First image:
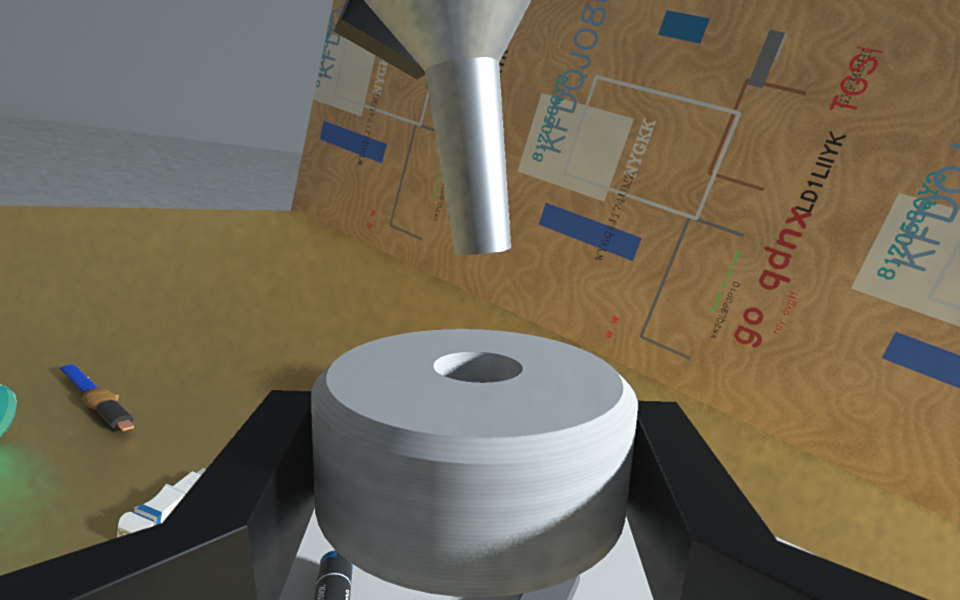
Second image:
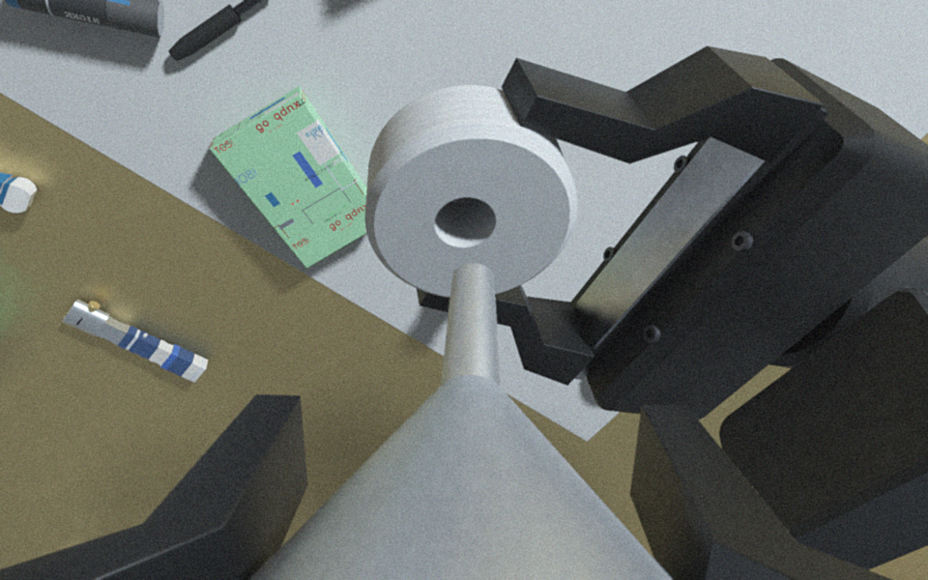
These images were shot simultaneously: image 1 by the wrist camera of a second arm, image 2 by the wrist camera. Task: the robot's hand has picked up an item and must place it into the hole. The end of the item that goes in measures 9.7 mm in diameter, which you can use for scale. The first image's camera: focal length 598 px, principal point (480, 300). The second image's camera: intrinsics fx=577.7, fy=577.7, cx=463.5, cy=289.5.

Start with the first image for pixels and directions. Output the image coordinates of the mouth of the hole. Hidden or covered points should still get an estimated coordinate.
(478, 366)
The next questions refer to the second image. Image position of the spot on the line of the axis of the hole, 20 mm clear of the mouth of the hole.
(474, 288)
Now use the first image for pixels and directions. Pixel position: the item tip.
(482, 250)
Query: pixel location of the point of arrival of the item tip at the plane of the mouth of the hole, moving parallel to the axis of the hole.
(478, 366)
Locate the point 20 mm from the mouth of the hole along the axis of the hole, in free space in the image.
(483, 228)
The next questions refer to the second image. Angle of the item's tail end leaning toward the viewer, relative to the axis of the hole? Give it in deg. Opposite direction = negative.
-6
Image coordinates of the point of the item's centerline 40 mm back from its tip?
(468, 488)
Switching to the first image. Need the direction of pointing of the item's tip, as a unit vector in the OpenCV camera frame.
[0.11, 0.98, 0.19]
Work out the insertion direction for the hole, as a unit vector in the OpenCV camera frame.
[-0.04, 0.97, 0.24]
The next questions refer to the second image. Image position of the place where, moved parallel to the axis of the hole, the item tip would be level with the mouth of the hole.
(465, 223)
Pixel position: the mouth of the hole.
(465, 223)
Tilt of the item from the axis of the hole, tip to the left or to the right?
right
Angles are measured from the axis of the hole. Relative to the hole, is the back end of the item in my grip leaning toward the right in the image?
No
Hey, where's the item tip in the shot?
(473, 277)
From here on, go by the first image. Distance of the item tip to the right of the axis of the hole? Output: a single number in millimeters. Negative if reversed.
0.0
